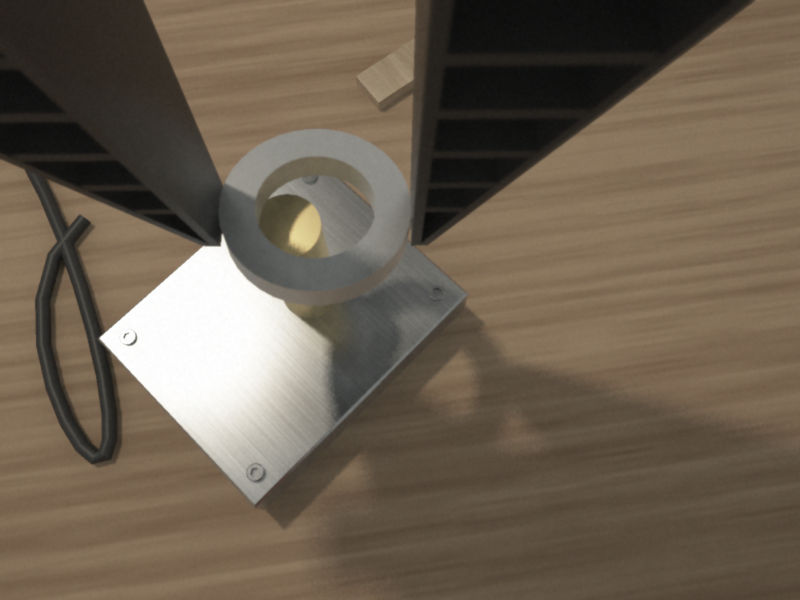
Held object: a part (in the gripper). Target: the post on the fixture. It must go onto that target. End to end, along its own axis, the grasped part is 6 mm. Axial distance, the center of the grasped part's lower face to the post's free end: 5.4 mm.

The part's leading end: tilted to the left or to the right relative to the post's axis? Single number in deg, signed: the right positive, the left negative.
-5

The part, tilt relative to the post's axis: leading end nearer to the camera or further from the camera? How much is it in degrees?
7 deg nearer

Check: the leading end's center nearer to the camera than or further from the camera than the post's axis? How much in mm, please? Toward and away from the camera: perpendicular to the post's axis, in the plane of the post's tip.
3.8 mm nearer
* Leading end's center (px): (317, 223)
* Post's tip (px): (285, 226)
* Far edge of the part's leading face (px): (292, 151)
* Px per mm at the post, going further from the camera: 4.8
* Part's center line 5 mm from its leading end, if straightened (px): (314, 211)
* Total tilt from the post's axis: 9 deg
